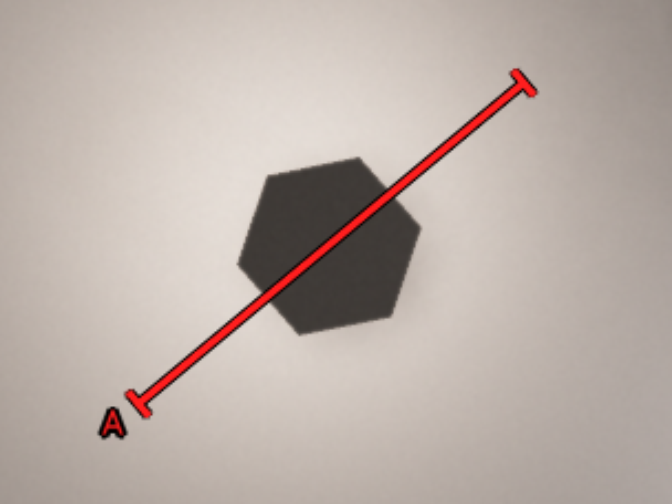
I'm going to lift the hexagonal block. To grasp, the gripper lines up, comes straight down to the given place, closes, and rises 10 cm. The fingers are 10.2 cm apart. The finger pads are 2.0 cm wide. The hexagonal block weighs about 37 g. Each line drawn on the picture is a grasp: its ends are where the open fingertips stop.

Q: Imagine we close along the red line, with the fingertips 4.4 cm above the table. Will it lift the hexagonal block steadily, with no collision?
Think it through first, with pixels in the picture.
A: Open fingertips: (138, 403) and (523, 82)
Way in: clear.
Between the pads: nothing. They close 0.2 cm short of it.
Answer: No.
